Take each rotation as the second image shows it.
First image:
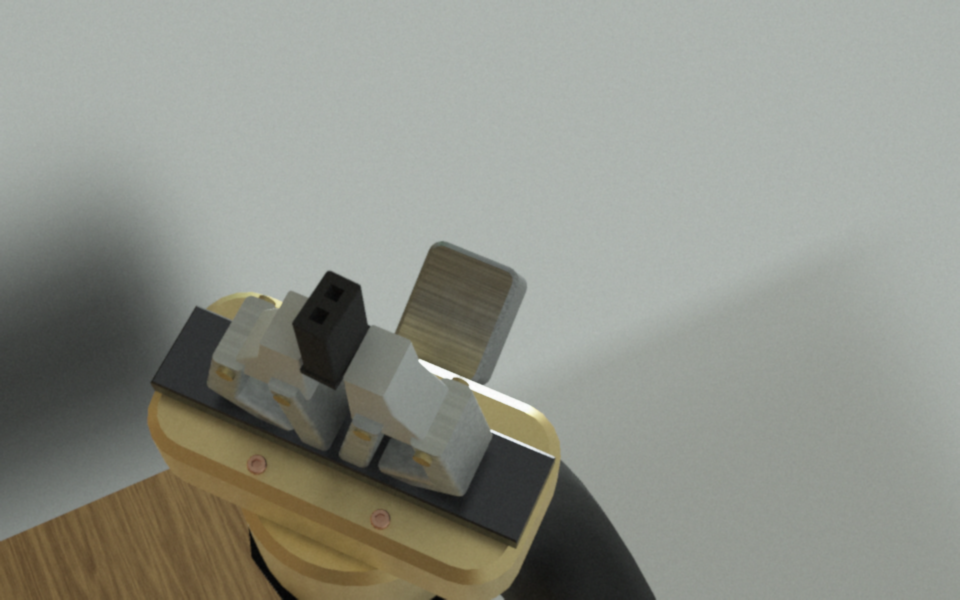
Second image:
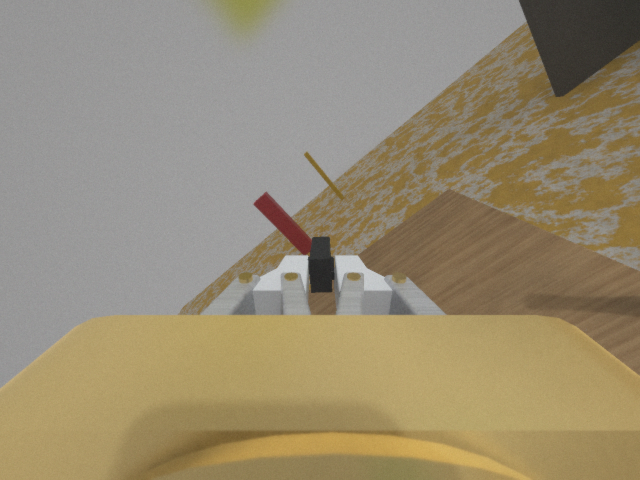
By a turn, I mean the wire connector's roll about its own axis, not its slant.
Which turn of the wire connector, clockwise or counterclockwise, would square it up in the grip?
clockwise
